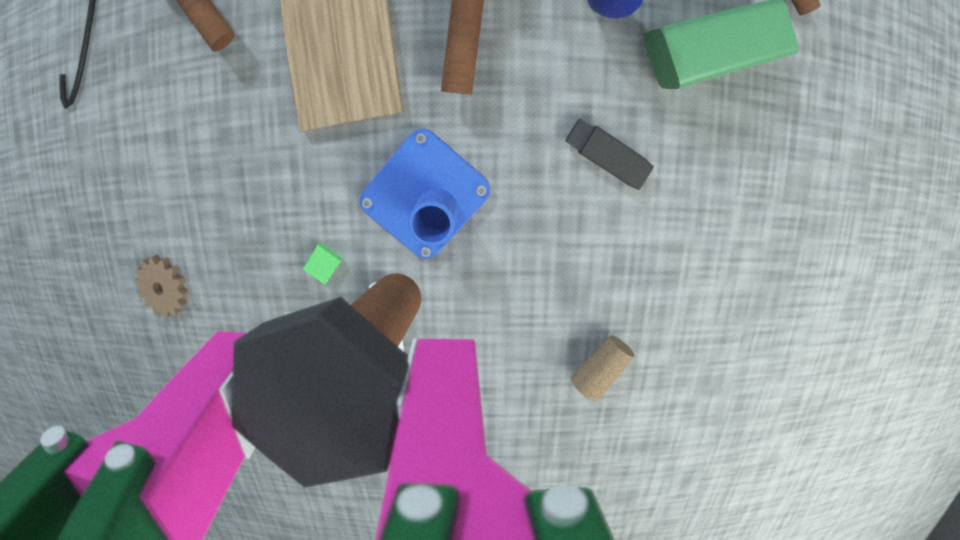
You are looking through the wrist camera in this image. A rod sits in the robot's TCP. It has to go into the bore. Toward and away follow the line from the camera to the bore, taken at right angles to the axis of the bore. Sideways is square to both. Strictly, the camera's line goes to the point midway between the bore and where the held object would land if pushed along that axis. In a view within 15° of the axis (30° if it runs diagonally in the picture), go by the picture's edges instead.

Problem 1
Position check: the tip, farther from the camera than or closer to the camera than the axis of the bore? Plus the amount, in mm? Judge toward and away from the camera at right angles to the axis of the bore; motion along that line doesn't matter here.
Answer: Farther, 1 mm
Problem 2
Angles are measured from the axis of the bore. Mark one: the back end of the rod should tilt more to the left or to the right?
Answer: right
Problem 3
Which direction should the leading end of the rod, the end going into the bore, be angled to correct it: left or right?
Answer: left
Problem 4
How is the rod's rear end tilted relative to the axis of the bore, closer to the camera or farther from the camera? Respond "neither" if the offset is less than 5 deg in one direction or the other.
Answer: Closer
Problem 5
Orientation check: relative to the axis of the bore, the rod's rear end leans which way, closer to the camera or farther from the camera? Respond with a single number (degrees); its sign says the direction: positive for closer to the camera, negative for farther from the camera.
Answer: 10
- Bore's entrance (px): (431, 224)
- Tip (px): (396, 297)
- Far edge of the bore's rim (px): (424, 240)
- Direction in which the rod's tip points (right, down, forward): [0.00, -0.16, 0.99]
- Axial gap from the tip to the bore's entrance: 80 mm
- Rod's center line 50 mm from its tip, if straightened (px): (356, 398)
